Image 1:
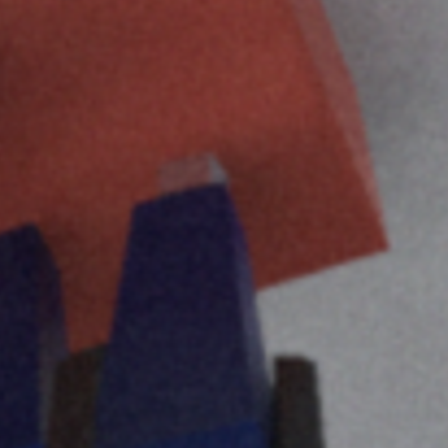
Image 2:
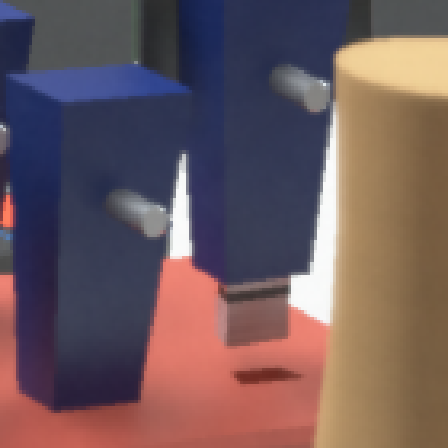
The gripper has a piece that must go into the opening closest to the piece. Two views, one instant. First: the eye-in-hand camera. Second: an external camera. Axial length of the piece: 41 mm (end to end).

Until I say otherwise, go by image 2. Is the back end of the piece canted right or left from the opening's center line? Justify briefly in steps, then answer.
Leading end at (248, 338)
30 mm back along its center line: (257, 67)
If it were straight, that would be at (270, 66)
The difference has a component of 12.1 px left
At about 9.56 px/mm, that's 12.1 / 9.56 = 1.3 mm
Its back end leans asin(1.3 / 30) = 2° that way, so its leading end points right
Answer: left

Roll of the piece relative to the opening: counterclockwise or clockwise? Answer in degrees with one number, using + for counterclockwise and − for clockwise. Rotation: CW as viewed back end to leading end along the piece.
-3

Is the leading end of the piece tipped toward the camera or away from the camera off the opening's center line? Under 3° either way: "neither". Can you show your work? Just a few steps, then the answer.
If it were straight, the piece would be seen about 73° from end-on
It's seen about 72° from end-on
Its back end leans 73 - 72 = 1° toward the camera, so its leading end points away from the camera
Answer: neither

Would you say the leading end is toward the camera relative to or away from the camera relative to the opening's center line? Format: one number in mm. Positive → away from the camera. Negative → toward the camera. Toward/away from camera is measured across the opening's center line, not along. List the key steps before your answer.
Image 2: leading end at (248, 338), opening at (264, 375)
Image 1: leading end at (189, 170), opening at (194, 197)
Let g be the gap along the axis, d the offset away from image 2's camera, and s the offset to the right in image 2
s ≈ -2.0 mm
In image 2 it looks 3.8 mm out along the axis: 0.95 g + 0.3 d = 3.8
In image 1 it looks -2.9 mm out along the axis: 0.65 g - 0.73 d + 0.22 s = -2.9
Solving: g = 2.3 mm, d = 5.4 mm
Answer: 5.4

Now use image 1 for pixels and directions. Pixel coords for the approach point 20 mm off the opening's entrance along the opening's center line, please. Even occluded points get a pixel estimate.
(204, 328)

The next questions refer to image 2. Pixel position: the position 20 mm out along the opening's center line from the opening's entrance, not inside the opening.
(278, 194)

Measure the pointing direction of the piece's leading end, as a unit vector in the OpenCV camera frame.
[0.00, 0.94, 0.34]

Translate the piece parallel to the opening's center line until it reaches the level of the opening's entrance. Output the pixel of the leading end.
(247, 359)

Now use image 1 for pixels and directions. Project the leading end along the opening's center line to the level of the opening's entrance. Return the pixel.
(188, 156)

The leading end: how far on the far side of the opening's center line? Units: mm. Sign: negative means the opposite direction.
-5.8

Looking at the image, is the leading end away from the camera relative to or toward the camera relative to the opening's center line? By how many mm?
toward, 5.8 mm
